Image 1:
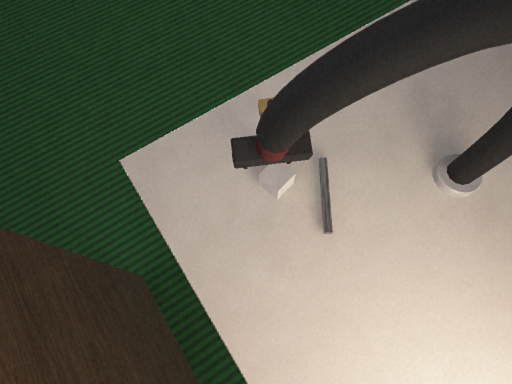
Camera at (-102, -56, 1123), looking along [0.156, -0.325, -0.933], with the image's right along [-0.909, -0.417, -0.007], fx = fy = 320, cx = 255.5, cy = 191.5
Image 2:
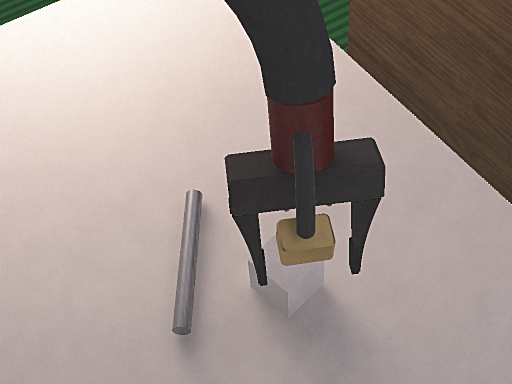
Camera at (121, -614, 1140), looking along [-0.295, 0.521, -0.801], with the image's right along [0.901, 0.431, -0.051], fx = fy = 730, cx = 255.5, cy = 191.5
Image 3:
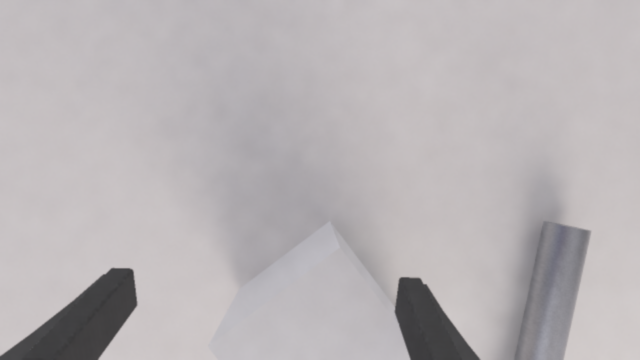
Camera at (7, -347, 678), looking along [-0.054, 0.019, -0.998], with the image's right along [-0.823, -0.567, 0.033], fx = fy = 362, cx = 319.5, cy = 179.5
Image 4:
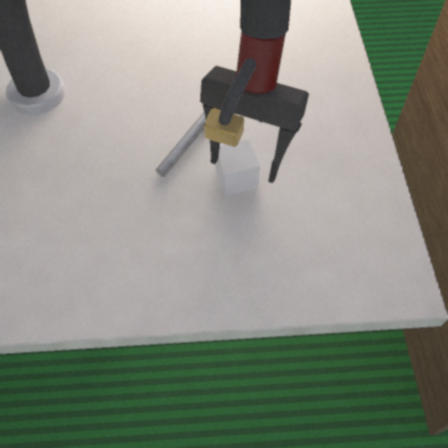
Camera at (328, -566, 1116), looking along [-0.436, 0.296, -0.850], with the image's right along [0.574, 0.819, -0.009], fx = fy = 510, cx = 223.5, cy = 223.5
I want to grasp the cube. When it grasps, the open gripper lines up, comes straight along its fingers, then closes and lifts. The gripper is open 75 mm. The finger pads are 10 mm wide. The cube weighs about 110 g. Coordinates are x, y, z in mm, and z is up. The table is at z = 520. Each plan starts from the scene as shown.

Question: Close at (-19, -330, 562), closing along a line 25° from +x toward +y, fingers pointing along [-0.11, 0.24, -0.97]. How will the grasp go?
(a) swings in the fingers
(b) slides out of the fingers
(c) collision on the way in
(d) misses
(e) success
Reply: b

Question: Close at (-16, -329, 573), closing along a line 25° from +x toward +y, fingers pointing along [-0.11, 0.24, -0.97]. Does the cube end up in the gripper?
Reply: No

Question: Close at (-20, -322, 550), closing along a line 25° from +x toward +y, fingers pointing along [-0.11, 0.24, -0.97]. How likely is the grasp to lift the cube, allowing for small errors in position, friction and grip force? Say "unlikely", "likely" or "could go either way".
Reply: unlikely

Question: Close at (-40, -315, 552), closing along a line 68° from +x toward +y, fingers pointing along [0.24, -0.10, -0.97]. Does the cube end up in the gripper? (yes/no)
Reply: no

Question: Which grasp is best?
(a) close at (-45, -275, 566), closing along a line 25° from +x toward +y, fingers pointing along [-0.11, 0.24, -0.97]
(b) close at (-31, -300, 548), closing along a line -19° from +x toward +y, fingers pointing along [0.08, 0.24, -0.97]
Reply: (b)

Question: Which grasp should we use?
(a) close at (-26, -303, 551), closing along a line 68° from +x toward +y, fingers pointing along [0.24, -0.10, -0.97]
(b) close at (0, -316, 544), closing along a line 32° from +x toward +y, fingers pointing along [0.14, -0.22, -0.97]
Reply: (a)

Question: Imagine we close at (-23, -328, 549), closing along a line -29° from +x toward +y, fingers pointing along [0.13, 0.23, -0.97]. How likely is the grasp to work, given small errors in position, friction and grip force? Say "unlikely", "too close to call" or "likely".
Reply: unlikely
